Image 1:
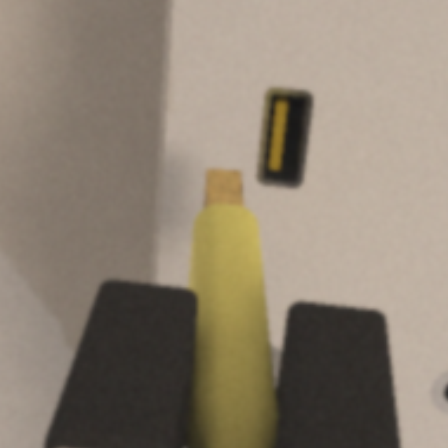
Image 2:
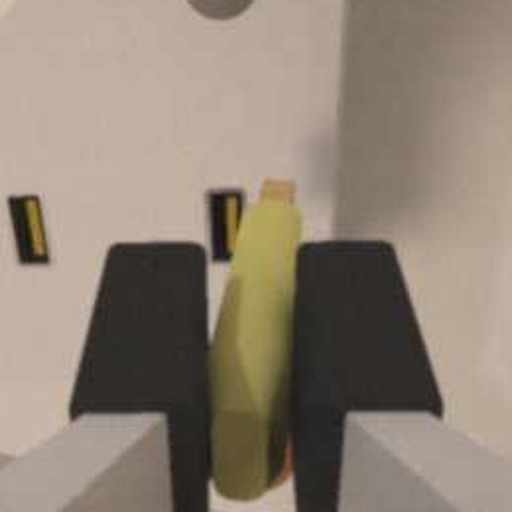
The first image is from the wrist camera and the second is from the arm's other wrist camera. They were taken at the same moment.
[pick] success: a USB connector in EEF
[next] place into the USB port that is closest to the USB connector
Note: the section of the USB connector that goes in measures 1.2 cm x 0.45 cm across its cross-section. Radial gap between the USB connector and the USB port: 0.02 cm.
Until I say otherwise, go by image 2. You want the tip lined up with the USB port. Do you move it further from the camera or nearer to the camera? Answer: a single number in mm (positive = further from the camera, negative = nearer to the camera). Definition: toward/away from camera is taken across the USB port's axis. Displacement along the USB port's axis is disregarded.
6.8

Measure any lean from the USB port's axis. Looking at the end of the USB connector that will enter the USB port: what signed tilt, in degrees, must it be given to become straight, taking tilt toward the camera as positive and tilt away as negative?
7°

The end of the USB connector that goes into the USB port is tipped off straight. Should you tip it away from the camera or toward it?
toward

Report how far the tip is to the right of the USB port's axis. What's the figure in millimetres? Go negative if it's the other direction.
7.6

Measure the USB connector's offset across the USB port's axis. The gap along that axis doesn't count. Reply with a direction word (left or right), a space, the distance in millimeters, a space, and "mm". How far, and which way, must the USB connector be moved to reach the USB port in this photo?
left 7.6 mm
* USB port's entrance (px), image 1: (284,138)
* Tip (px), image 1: (219,209)
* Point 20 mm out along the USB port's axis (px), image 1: (281,196)
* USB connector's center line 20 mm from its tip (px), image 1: (223,298)
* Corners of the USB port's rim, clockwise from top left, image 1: (271,92), (308,96), (297,183), (261,179)
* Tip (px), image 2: (277,219)
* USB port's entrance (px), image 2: (226,227)
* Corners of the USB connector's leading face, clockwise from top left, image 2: (262,178), (295,179), (292,258), (261,256)
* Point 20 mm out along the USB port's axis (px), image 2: (225,303)
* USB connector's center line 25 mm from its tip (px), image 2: (264,306)
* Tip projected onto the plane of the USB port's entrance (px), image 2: (275,186)
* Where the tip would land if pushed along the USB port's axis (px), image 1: (225,181)

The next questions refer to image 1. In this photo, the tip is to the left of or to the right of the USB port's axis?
Left

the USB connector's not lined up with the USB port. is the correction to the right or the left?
to the right
